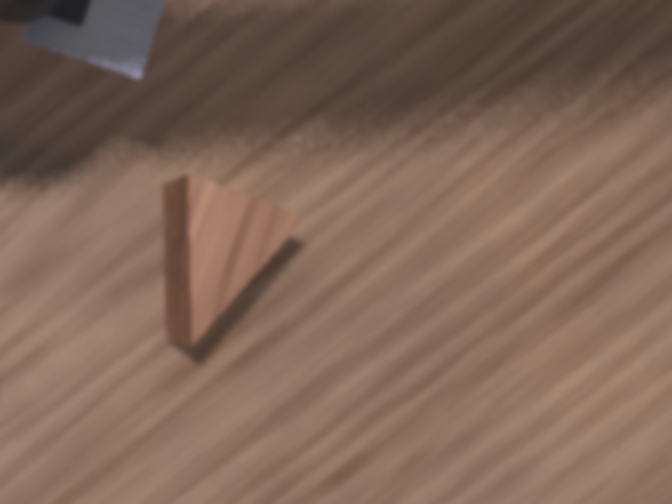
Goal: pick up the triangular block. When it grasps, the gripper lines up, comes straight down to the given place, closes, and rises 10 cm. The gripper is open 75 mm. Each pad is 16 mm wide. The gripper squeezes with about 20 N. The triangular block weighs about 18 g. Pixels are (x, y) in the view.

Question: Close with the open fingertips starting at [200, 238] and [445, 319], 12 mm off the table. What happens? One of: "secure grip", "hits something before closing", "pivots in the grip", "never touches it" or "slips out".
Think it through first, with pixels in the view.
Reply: Way in: a finger hits the triangular block at [219, 203].
Answer: hits something before closing
